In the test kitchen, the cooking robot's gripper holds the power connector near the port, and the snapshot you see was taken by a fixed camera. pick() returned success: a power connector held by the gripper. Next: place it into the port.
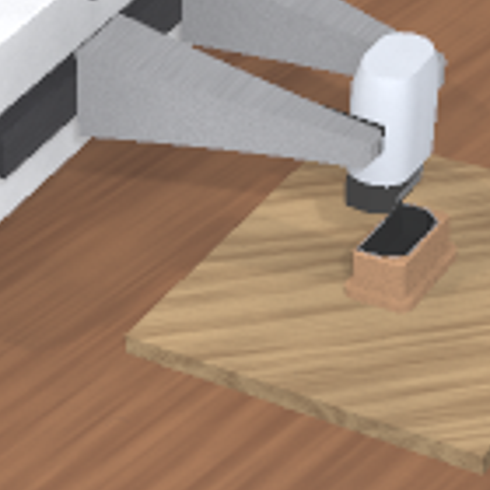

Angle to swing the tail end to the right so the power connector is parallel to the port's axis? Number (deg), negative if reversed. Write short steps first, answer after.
Tip at (386, 188)
30 mm back along its center line: (395, 84)
If it were straight, that would be at (384, 79)
The difference has a component of 10.9 px to the right
At about 4.43 px/mm, that's 10.9 / 4.43 = 2.5 mm
Its tail end leans asin(2.5 / 30) = 5° that way, so its tip points to the left
Answer: -5

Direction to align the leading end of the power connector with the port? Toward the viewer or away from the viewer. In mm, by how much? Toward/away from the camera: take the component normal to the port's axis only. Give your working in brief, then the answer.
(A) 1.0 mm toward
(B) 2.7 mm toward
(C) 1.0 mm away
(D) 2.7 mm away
Tip at (386, 188), port at (401, 231)
Gap along the axis ≈ 10.6 mm
Pushed straight in, it lands at (386, 225)
Its miss has a component of 6.3 px away from the viewer
Scale that way ≈ 2.34 px/mm
Offset = 6.3 / 2.34 = 2.7 mm
Answer: B

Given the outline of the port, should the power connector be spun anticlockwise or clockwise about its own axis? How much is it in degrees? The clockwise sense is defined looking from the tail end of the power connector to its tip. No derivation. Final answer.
Clockwise, 1°
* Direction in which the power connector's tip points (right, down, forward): [0.04, 0.79, 0.62]
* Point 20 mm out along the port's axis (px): (400, 161)
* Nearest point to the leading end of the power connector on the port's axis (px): (400, 194)
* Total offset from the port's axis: 4.3 mm
